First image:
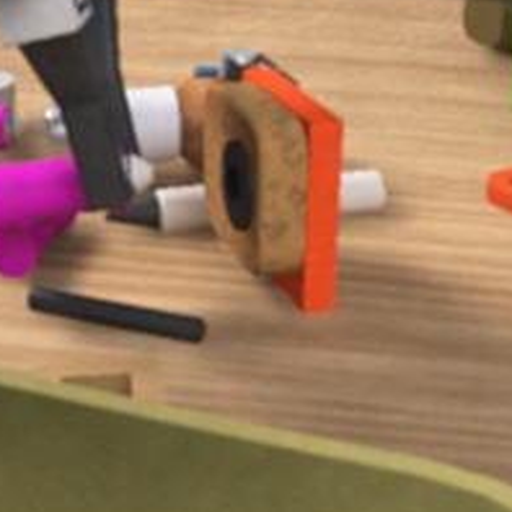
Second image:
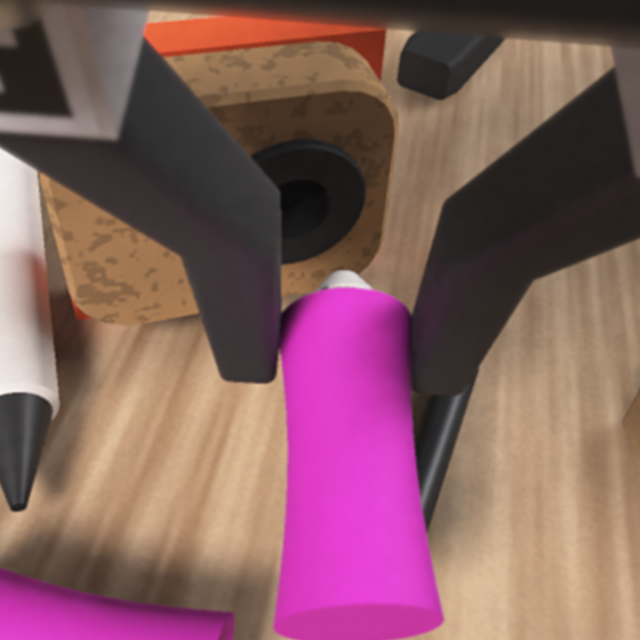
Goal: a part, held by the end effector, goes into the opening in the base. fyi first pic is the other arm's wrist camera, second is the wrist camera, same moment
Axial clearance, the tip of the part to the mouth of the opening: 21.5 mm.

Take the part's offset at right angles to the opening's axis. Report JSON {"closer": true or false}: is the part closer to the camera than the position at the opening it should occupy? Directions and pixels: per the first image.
{"closer": true}
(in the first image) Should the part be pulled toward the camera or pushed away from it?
pushed
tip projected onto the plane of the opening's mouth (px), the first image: (233, 165)
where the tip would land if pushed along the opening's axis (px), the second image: (297, 180)
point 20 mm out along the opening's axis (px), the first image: (157, 193)
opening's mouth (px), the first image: (233, 186)
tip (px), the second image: (342, 280)
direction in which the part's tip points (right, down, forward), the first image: [0.99, -0.14, 0.00]
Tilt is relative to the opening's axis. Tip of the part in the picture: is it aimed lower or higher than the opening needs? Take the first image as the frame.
higher
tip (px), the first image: (152, 172)
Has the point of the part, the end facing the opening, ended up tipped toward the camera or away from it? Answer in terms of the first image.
Toward the camera
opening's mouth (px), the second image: (294, 210)
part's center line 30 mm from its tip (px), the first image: (36, 190)
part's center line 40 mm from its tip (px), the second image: (357, 599)
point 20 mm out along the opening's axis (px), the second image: (334, 302)
